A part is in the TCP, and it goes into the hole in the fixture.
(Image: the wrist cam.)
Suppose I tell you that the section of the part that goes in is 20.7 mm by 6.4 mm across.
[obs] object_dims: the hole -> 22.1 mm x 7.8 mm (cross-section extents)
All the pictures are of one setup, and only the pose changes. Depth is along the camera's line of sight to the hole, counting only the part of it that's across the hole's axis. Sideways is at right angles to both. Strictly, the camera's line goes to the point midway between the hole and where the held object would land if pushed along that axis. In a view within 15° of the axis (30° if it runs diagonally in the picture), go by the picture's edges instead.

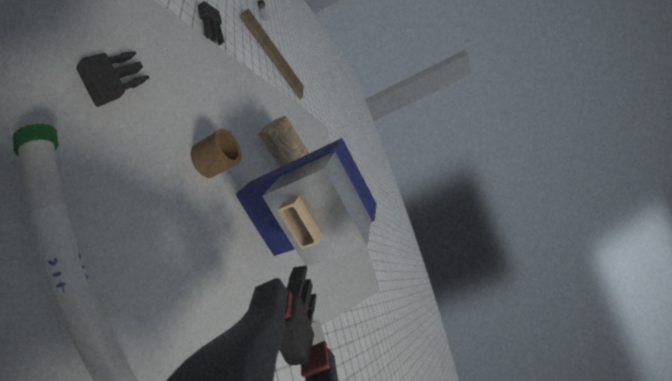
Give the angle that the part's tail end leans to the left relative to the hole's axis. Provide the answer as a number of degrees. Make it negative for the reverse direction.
-5
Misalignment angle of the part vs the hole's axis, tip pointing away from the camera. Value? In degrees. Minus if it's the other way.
5
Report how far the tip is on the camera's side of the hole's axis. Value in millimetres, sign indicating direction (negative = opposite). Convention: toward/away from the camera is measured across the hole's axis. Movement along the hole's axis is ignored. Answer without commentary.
-12.6
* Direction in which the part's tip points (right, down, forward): [0.10, -0.18, 0.98]

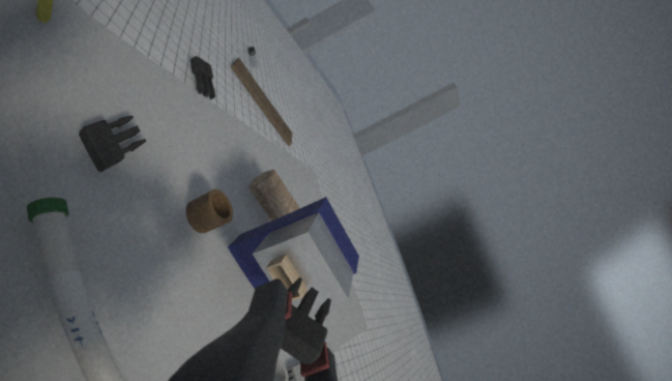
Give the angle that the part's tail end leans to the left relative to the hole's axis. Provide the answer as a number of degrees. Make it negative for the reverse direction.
3
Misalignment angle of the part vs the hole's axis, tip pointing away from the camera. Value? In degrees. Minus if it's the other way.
7
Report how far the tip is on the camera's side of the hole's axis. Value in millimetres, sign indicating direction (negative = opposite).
16.8
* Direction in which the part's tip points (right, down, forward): [0.18, 0.00, 0.98]

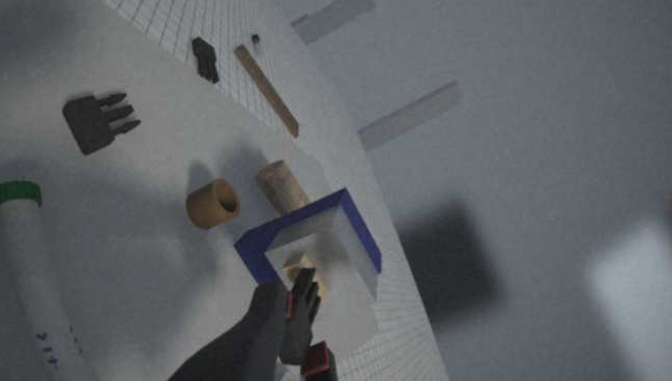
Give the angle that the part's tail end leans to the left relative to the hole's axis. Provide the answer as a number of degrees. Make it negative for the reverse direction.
1
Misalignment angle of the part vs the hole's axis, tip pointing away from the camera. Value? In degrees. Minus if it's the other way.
-2
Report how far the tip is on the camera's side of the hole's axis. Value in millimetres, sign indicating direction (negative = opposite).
3.3
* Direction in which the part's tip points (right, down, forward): [0.20, -0.16, 0.97]

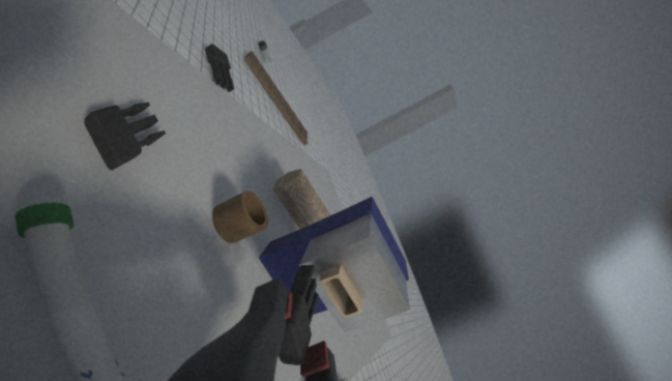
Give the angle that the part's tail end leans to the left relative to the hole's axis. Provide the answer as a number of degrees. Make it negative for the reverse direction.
0
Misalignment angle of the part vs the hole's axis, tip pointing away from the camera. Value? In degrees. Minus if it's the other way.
-5
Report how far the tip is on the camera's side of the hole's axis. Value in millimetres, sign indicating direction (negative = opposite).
5.5
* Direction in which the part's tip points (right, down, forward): [0.17, -0.21, 0.96]

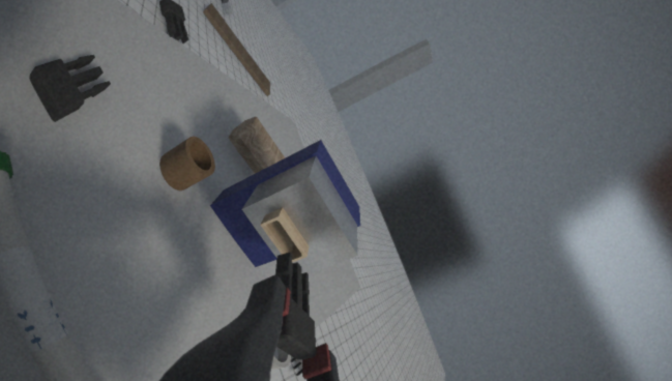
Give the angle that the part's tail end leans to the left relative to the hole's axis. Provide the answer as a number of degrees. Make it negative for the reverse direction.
-11
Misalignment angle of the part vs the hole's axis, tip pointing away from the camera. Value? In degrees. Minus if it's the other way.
-12
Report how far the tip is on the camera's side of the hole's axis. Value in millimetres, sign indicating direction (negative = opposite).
-4.7
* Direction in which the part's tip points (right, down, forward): [-0.06, -0.49, 0.87]

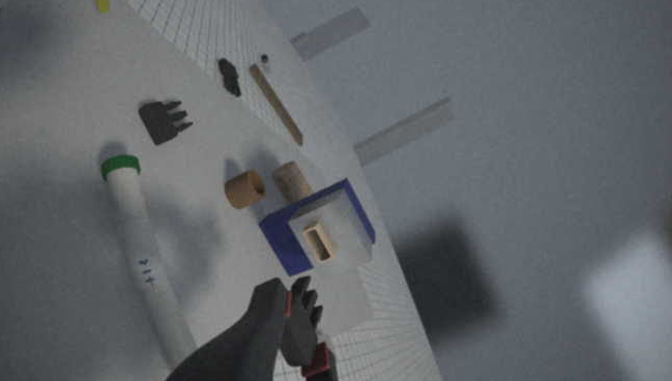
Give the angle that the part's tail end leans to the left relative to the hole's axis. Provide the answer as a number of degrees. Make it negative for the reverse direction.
2
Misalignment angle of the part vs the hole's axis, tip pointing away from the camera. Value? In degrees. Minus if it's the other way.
5
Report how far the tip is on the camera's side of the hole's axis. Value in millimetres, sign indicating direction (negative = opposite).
2.4
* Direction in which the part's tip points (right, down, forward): [0.16, 0.01, 0.99]
